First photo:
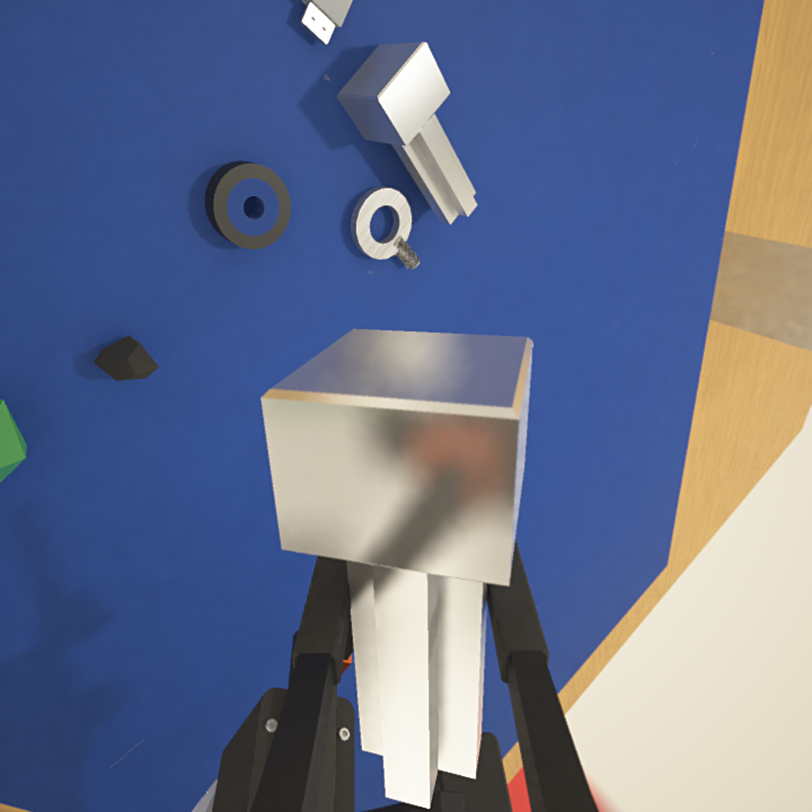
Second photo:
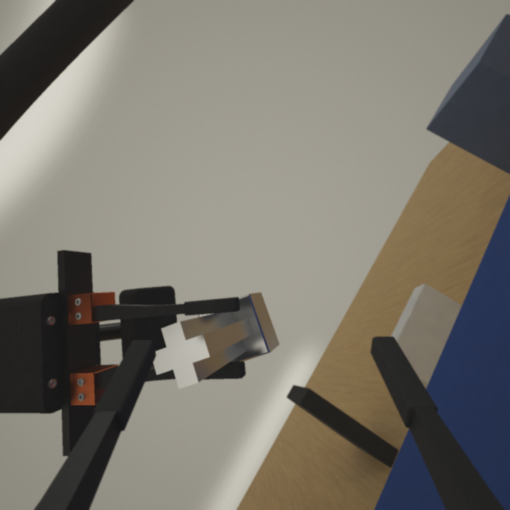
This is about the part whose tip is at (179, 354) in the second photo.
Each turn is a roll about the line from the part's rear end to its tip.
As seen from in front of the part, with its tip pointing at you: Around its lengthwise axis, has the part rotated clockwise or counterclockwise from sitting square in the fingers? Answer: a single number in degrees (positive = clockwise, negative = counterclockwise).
-15
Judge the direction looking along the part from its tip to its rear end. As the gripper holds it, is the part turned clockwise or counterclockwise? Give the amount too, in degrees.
Counterclockwise, 15°
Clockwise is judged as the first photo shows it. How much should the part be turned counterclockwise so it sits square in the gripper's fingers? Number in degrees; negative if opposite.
+15
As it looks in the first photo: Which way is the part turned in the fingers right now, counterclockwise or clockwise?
Clockwise
